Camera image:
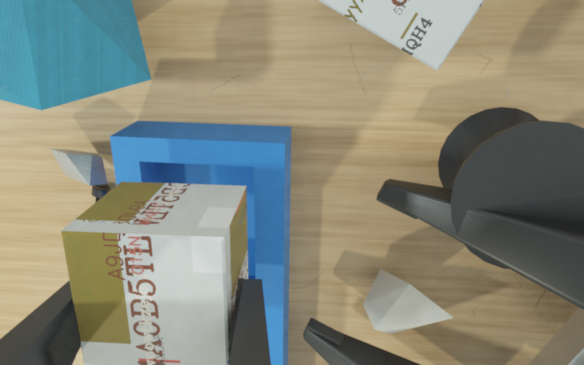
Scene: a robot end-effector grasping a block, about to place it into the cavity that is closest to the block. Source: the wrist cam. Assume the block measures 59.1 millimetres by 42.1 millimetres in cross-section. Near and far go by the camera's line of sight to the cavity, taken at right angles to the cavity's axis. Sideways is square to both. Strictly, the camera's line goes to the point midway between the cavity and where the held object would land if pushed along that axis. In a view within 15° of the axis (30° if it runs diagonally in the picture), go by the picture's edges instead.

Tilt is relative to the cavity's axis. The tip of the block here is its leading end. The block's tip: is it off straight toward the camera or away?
Away, by 3°.

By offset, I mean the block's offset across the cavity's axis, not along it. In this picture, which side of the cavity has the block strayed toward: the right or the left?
It has strayed toward the right.
